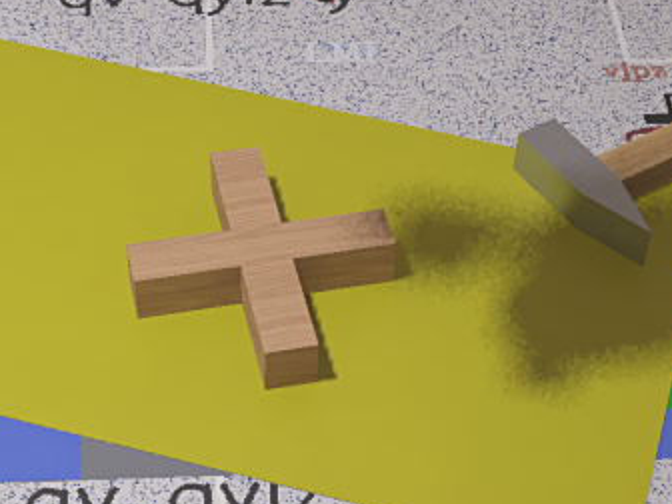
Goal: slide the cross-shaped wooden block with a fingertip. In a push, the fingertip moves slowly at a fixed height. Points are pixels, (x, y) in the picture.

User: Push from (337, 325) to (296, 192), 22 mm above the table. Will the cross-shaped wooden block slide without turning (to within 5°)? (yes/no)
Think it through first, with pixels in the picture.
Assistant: In the picture, it goes mostly up.
The center of mass is at (261, 263). Projected to the push's height, it's at (261, 252).
The push's line passes right of the center of mass.
Pushing up, right of the center of mass, turns it counterclockwise.
Answer: no
